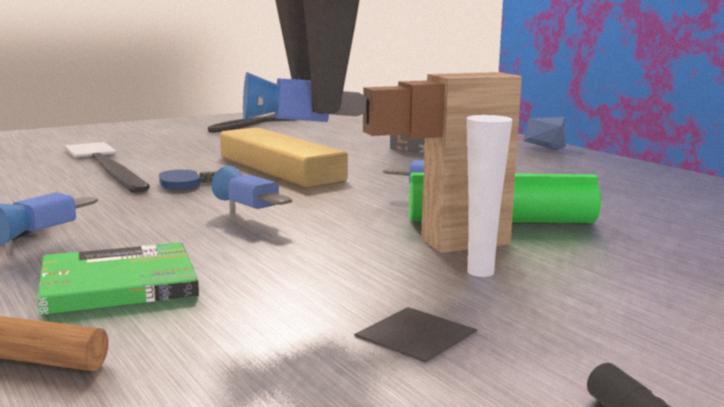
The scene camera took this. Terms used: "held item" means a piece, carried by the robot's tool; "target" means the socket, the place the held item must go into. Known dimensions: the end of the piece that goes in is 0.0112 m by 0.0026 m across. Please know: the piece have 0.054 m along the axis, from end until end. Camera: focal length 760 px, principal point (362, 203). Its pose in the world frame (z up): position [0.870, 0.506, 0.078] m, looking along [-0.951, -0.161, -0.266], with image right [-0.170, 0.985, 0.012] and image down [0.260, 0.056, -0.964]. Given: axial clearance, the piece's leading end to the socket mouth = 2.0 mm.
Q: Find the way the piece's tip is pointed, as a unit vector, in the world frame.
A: [-0.40, 0.91, -0.10]
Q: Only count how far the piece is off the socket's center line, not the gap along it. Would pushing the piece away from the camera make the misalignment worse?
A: No
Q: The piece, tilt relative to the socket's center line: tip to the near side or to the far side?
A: near side
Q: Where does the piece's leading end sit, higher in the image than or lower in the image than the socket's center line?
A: higher
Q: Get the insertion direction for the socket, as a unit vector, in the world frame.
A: [-0.51, 0.86, 0.00]
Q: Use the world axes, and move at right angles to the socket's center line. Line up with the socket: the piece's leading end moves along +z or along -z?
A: -z
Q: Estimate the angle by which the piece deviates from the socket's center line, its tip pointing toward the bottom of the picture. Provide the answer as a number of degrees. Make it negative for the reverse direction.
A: 6.7
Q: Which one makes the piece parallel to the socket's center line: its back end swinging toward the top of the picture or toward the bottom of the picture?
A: down
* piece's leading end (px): (364, 105)
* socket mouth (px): (367, 111)
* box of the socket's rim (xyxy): [366, 99, 369, 123]
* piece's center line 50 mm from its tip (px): (254, 96)
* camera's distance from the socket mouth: 35.2 cm
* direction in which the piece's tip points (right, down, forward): [0.97, 0.04, 0.26]
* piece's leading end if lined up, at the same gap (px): (363, 111)
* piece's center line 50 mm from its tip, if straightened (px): (257, 109)
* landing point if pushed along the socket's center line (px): (369, 104)
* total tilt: 9.4 deg
